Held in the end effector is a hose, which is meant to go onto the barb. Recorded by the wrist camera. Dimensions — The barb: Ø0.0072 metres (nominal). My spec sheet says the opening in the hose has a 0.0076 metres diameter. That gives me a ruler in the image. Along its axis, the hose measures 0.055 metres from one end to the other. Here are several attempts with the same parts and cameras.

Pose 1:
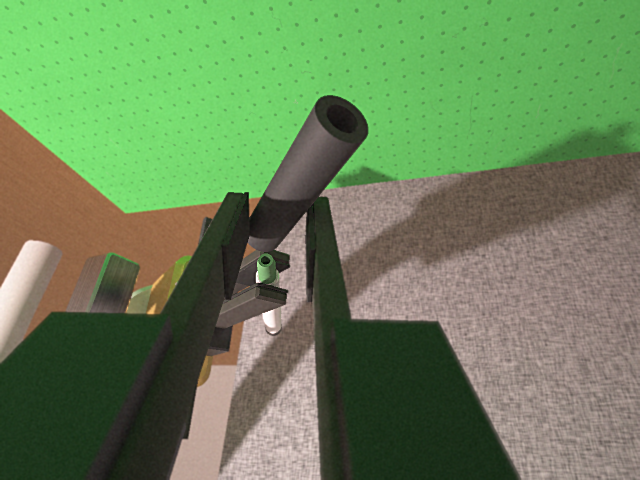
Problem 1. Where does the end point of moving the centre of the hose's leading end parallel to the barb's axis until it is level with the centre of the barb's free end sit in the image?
(265, 260)

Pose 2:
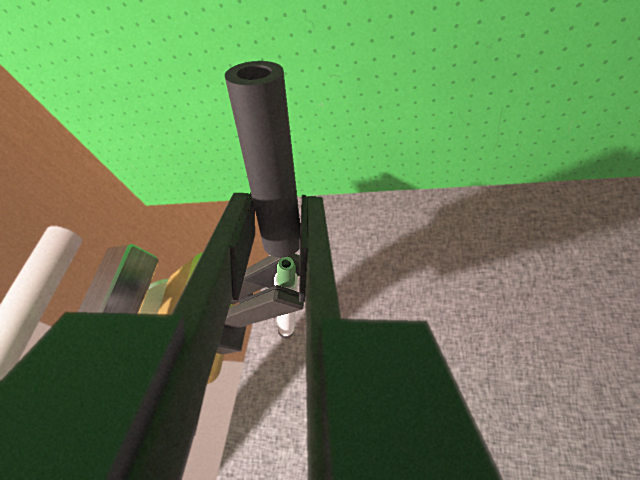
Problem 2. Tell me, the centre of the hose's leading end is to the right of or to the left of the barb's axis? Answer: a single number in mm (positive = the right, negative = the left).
-1.2
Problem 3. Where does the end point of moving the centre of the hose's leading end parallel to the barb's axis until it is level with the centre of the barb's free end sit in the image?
(283, 266)
